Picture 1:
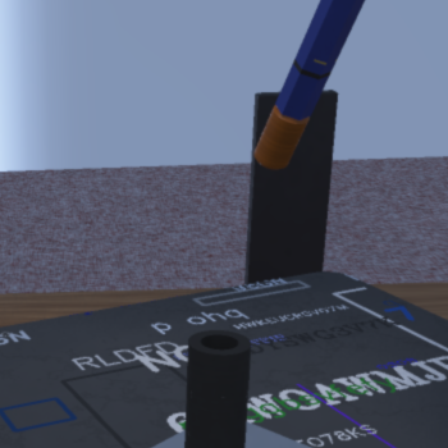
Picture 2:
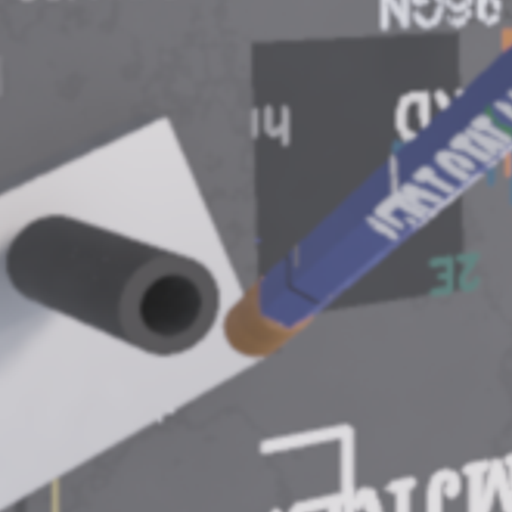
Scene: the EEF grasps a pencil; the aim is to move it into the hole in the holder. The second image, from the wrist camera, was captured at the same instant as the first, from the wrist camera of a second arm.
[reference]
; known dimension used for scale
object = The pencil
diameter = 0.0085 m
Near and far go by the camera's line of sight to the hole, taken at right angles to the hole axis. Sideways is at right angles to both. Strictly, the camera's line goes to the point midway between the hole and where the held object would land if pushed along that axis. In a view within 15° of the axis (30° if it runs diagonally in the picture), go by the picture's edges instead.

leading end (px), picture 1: (269, 161)
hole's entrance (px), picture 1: (219, 342)
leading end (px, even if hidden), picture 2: (251, 329)
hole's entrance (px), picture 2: (170, 305)
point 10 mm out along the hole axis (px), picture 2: (196, 315)
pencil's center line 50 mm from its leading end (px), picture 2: (387, 208)
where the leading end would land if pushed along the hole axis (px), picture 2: (118, 278)
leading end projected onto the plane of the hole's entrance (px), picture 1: (257, 344)

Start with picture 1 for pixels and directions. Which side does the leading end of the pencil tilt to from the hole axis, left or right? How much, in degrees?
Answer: left, 17°

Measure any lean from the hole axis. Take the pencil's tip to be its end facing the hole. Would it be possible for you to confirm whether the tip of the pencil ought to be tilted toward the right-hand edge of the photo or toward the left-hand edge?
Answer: It ought to be tilted toward the right-hand edge.

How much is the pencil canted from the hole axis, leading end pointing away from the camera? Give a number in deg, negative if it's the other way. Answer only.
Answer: 20

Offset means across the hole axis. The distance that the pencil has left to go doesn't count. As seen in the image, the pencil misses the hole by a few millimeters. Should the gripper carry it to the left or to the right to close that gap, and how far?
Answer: To the left, 9.7 mm

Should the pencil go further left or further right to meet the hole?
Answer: left
